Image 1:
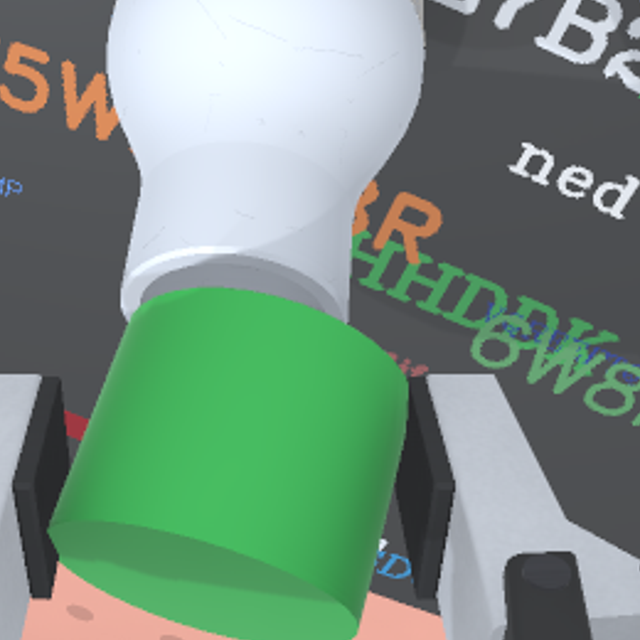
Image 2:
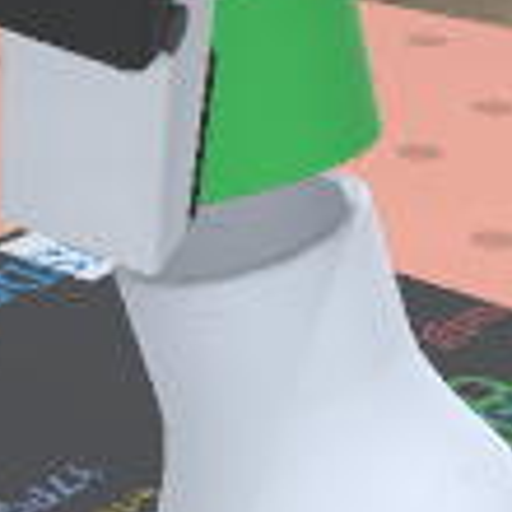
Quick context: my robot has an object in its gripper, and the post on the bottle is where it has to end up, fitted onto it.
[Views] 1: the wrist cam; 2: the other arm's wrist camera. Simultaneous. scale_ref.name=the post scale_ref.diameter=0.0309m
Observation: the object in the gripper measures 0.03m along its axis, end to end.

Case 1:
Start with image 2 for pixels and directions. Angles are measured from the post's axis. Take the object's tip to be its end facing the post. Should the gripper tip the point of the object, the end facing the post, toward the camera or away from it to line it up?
Away from it

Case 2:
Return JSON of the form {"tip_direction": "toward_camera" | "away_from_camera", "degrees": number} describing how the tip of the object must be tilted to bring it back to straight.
{"tip_direction": "away_from_camera", "degrees": 9}

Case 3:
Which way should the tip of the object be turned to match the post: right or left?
Right

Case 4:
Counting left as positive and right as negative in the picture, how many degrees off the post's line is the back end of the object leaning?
-5°

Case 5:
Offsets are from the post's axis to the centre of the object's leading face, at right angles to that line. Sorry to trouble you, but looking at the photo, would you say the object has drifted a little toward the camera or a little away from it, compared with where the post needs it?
toward

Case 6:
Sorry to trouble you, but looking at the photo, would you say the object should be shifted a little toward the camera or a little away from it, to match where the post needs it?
away
